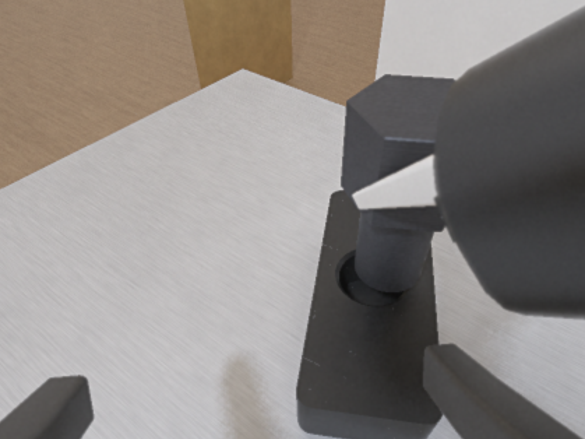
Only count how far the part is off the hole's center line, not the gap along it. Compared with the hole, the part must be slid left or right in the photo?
Left

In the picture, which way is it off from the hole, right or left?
right

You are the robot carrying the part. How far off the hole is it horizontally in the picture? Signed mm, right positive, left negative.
+5.9 mm

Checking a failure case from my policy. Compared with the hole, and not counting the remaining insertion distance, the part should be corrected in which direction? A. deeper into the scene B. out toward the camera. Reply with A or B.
B

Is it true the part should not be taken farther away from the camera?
Yes

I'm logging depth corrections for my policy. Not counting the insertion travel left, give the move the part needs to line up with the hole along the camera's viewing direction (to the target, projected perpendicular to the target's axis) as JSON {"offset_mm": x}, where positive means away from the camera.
{"offset_mm": -1.7}
